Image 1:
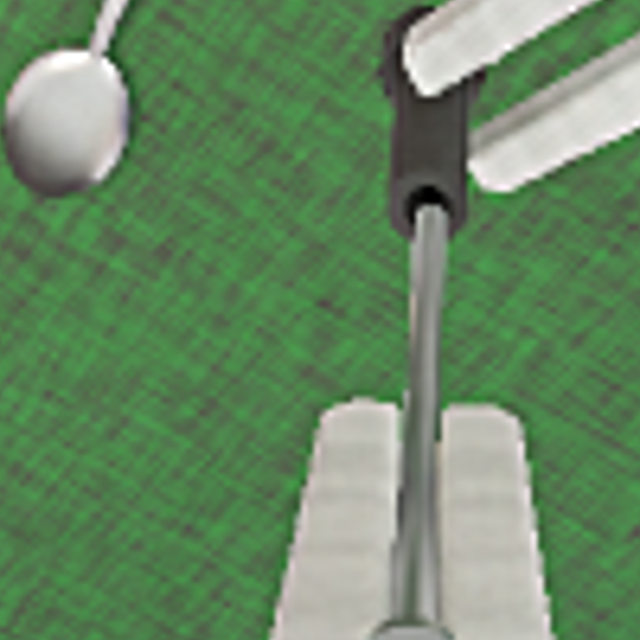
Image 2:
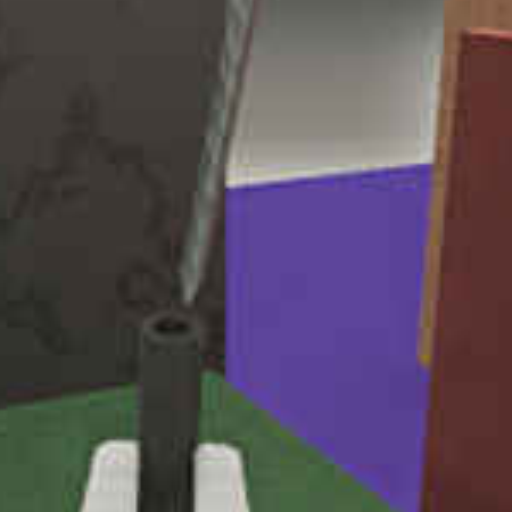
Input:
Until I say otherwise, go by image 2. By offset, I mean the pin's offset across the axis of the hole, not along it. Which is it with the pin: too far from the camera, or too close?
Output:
Too close to the camera, 1.2 mm.
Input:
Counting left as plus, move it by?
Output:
1.3 mm
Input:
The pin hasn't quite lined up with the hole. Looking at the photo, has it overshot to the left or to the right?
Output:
It has overshot to the right.
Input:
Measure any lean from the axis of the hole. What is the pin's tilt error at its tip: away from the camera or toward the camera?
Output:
The tip is off by 5° away from the camera.
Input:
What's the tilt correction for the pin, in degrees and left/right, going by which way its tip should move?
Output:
8° right
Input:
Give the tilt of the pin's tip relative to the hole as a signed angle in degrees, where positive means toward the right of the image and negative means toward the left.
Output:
-8°
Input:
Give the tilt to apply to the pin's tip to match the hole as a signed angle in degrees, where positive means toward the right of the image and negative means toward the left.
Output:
+8°
